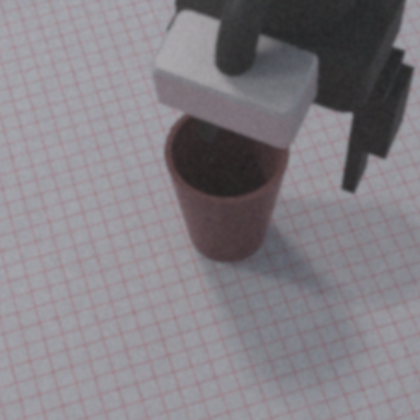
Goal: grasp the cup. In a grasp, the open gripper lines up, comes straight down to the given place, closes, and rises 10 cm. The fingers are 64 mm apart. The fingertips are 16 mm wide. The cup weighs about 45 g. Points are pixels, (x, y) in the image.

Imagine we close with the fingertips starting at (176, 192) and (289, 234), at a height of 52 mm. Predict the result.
A finger hits the cup on the way in.
